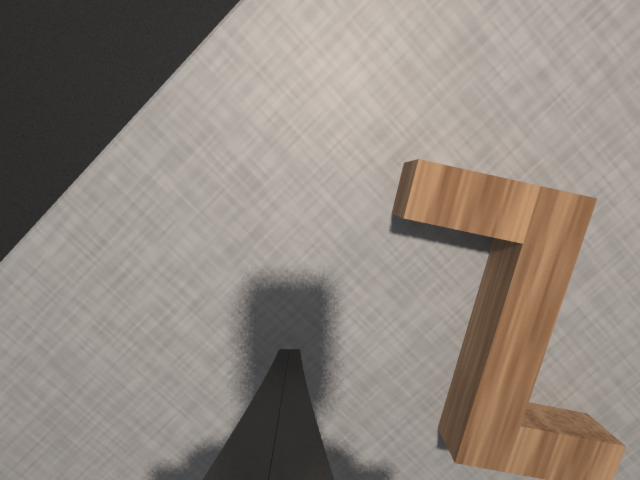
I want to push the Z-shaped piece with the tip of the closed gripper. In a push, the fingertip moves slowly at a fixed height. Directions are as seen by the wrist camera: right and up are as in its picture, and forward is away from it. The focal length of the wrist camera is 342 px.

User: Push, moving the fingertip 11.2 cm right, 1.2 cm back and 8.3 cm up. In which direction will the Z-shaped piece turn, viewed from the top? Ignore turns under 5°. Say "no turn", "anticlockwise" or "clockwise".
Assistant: clockwise

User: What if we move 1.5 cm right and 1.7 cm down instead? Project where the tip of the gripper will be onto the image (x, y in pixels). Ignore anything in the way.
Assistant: (328, 397)
